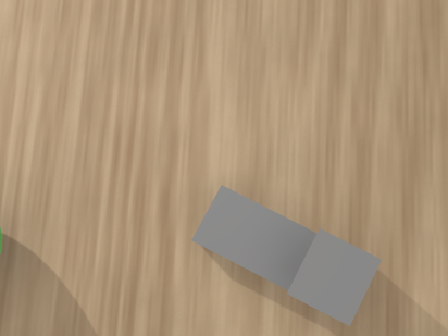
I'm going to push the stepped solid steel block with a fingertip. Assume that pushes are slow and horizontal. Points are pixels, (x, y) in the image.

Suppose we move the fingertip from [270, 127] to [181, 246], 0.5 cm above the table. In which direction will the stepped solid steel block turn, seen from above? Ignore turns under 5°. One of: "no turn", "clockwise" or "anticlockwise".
anticlockwise
